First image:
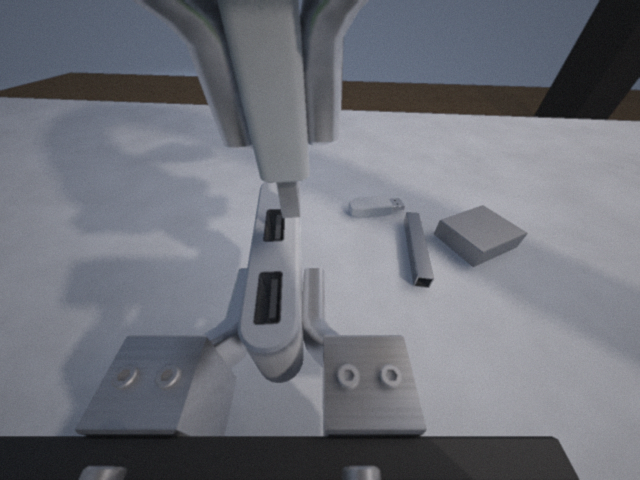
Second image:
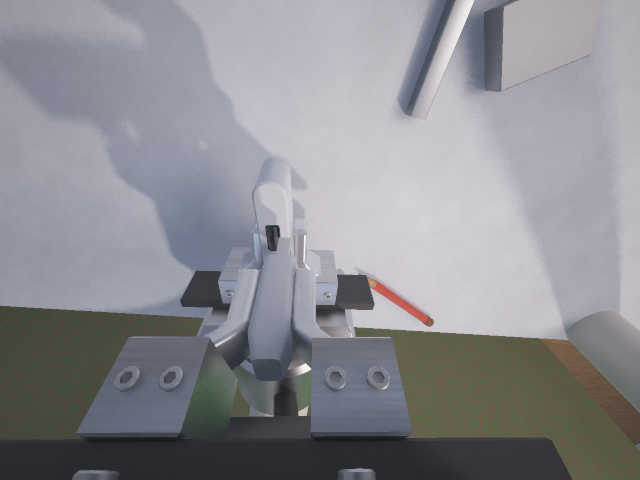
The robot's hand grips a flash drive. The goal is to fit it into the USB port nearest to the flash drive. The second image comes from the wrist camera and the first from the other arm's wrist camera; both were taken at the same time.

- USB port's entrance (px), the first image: [274, 224]
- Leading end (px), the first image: [292, 202]
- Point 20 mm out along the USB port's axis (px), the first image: [263, 159]
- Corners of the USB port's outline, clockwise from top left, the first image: [267, 210], [284, 209], [282, 240], [264, 240]
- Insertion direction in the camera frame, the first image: [0.00, 0.66, 0.75]
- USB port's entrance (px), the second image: [273, 238]
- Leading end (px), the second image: [285, 249]
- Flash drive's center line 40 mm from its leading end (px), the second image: [270, 350]
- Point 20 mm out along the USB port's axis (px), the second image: [267, 274]
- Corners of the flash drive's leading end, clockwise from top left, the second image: [278, 237], [290, 237], [292, 261], [281, 261]
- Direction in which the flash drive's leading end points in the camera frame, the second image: [-0.01, -0.63, 0.78]
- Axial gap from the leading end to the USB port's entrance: 7.4 mm
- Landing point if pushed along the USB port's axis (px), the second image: [287, 237]
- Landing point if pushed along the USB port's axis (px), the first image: [294, 223]
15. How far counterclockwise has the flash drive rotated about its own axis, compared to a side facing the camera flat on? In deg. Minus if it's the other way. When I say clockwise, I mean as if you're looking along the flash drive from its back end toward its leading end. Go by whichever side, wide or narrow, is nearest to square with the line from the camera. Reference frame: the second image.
10.4
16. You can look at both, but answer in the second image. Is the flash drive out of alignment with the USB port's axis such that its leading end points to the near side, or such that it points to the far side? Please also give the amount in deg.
Near side, 0.4°
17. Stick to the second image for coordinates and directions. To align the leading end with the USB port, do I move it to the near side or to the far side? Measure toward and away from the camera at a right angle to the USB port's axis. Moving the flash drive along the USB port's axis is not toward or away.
Far side
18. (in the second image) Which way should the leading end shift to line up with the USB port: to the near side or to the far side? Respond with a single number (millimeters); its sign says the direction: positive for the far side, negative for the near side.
1.2
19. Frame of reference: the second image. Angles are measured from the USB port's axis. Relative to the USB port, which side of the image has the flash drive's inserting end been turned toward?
Right
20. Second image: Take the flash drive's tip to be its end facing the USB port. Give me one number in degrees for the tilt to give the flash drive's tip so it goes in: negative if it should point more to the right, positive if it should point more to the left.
+1.8°
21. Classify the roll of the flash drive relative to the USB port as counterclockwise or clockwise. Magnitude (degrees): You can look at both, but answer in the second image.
0.0°
